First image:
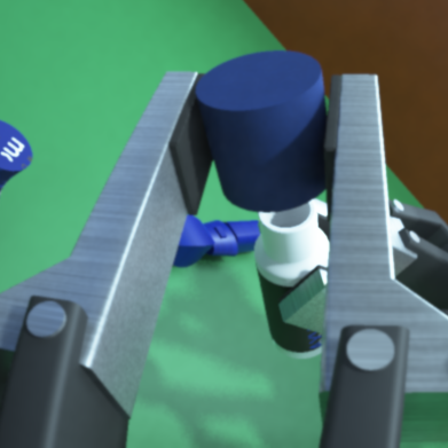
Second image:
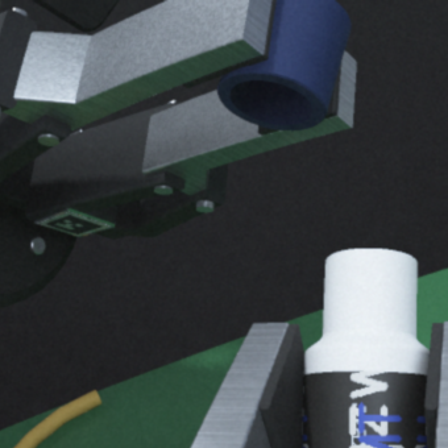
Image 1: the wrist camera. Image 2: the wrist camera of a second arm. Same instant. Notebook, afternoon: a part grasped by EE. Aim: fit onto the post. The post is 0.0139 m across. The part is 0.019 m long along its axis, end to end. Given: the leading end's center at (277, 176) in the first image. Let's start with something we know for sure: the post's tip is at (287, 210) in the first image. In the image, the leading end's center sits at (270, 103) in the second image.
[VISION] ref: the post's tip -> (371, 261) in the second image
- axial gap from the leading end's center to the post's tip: 30.7 mm
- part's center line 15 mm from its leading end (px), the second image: (292, 37)
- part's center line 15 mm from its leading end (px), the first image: (262, 102)
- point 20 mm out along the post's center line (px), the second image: (376, 142)
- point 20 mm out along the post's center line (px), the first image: (280, 146)
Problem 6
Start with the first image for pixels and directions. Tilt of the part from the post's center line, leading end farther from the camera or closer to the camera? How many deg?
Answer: closer, 8°
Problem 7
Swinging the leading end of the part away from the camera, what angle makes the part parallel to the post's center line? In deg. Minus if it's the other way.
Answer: 8
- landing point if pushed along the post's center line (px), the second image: (254, 270)
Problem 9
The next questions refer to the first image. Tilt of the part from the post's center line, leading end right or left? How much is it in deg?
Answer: right, 4°
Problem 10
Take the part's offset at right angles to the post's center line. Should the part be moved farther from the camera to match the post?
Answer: Yes
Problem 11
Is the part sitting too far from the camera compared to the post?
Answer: No
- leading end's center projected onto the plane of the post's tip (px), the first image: (290, 279)
